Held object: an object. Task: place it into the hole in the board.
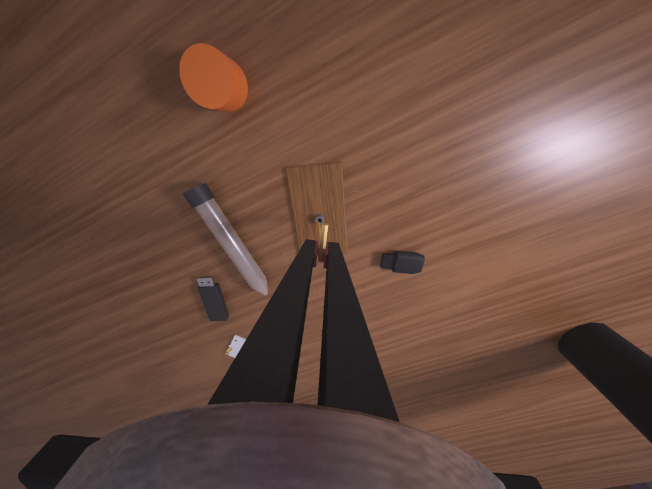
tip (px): (317, 223)
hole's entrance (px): (319, 220)
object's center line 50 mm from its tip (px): (321, 253)
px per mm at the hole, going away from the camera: 1.2
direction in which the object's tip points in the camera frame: [-0.07, -0.41, 0.91]
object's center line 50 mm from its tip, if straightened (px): (312, 254)
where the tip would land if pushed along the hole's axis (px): (318, 219)
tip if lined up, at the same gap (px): (318, 225)
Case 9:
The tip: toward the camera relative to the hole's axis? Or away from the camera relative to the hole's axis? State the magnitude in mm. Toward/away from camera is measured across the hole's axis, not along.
toward, 1 mm
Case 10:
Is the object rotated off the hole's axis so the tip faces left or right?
left
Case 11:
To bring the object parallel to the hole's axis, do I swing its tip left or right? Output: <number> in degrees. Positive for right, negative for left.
+5
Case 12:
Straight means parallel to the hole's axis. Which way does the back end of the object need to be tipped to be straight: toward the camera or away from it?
The back end needs to be tipped away from the camera.
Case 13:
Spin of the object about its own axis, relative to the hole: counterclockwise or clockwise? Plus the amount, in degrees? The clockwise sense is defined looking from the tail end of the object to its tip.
Unclear from this view: probably between 51 deg clockwise and 4 deg counterclockwise. I'd look again from closer, or from another side.
